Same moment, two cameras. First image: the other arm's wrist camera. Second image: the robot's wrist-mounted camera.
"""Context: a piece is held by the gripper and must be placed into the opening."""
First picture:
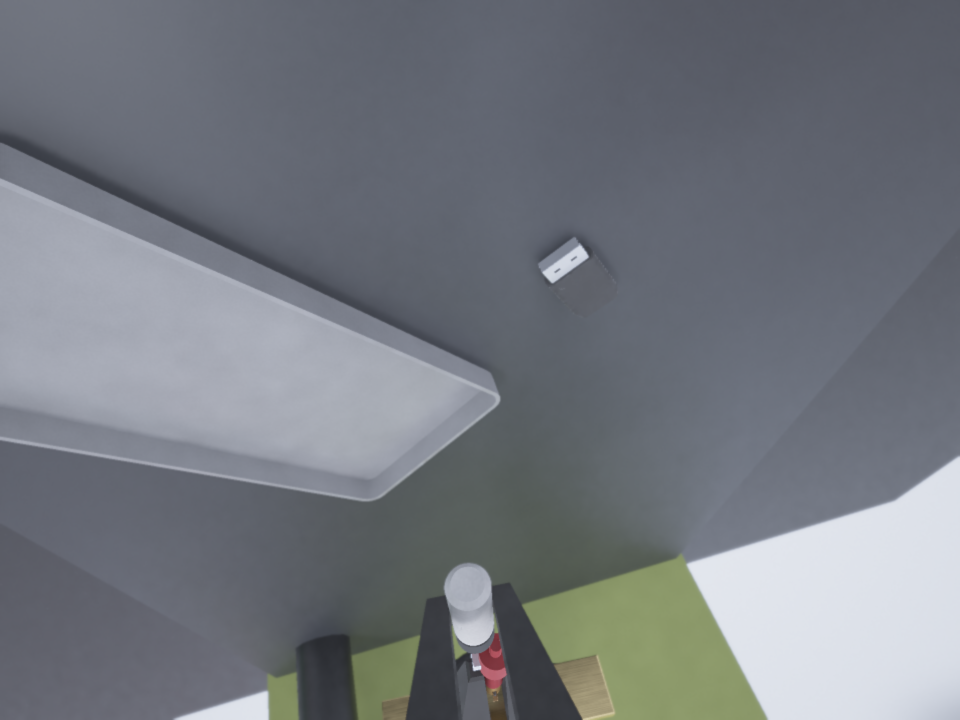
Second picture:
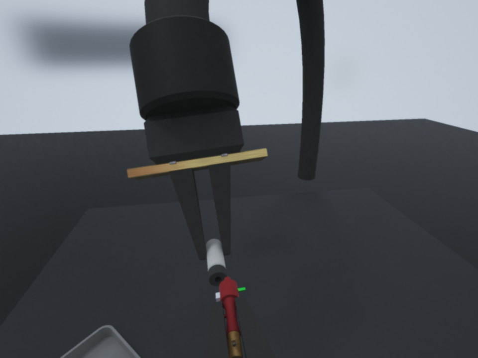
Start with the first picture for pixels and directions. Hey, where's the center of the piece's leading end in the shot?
(495, 645)

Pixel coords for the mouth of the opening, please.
(475, 632)

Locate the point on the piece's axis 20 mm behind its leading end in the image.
(494, 664)

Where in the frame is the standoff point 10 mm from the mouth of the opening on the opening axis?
(476, 643)

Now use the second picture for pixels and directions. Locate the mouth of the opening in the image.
(218, 279)

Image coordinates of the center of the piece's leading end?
(227, 279)

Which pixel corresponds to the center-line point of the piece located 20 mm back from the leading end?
(230, 307)

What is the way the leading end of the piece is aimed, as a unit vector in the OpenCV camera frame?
[-0.12, -0.35, 0.93]

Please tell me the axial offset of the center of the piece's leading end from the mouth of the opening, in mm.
5

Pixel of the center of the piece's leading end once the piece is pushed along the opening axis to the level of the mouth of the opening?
(226, 273)

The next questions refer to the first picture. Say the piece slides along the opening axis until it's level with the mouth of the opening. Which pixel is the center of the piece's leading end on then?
(495, 640)

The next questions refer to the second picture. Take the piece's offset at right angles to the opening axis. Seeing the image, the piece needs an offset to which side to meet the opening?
The left

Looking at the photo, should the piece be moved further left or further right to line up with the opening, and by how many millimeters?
Further left, 5 mm

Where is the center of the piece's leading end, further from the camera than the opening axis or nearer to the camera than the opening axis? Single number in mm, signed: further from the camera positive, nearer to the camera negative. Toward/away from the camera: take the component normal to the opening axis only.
-3

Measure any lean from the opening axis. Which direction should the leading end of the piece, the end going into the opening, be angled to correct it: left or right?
left

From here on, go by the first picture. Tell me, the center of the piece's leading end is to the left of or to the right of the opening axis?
Right

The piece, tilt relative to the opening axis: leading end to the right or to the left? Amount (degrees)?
2.7° right
